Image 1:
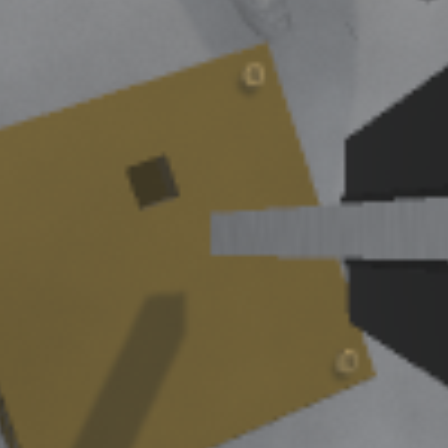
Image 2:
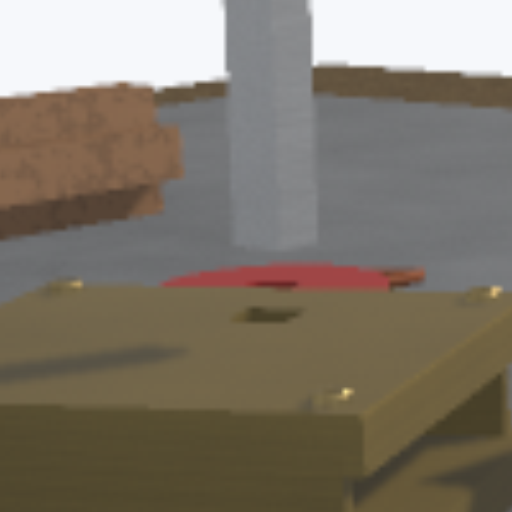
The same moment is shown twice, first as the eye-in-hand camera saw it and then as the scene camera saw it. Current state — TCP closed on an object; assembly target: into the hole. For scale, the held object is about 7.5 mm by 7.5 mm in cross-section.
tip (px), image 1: (229, 233)
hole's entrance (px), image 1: (153, 182)
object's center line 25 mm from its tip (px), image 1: (288, 232)
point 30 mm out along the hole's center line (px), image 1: (203, 173)
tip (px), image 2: (275, 243)
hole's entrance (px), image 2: (267, 315)
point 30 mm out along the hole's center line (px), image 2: (250, 86)
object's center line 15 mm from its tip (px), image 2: (271, 124)
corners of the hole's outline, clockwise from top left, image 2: (224, 321), (248, 308), (308, 309), (285, 322)
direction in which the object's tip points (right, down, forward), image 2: [-0.01, 0.95, 0.32]
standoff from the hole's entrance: 11.9 mm
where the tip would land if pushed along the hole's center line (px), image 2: (282, 336)
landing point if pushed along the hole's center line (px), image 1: (207, 233)
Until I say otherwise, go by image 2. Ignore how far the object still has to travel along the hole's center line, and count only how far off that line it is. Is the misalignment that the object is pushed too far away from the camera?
No
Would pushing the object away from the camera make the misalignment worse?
No
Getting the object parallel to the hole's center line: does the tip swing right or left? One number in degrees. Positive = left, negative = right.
-2.0
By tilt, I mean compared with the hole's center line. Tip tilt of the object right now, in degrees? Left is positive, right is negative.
+2.0°
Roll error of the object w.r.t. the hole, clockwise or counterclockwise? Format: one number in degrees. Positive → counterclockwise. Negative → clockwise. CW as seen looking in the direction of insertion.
-18.4
